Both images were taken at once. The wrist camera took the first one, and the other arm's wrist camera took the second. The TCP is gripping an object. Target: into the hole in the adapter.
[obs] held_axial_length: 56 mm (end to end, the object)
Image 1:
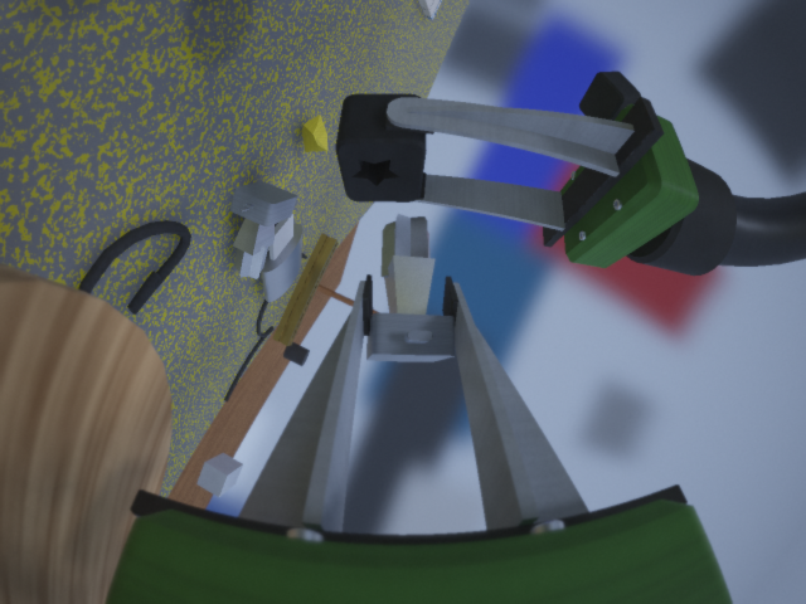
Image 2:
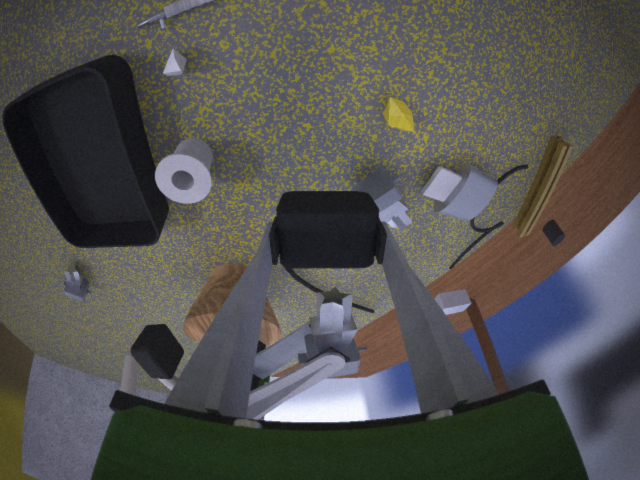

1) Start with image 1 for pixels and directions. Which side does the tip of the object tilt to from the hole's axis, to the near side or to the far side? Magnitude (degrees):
0.0°
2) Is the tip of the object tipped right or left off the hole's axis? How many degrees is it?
0.0°
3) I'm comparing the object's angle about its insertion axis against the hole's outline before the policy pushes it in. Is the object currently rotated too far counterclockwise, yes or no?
No.
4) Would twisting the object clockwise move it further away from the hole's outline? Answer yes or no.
Yes
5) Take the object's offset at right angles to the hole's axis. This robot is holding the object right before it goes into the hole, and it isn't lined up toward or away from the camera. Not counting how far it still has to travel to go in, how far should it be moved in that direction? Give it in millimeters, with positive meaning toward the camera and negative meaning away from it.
+7 mm
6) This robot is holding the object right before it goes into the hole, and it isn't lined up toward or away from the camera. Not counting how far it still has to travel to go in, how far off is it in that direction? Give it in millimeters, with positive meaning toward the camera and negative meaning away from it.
-7 mm
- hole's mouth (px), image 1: (375, 172)
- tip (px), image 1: (407, 223)
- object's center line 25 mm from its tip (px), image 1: (407, 279)
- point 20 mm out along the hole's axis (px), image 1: (373, 211)
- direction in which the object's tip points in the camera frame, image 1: [0.01, -0.97, 0.24]
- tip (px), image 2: (333, 296)
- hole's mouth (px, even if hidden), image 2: (320, 249)
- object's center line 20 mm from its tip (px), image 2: (332, 322)
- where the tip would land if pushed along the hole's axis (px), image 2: (335, 263)
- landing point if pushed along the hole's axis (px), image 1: (408, 181)
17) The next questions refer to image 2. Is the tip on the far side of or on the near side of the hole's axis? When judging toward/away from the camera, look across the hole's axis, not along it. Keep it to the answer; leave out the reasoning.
near side
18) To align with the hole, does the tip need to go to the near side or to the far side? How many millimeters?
14 mm to the far side
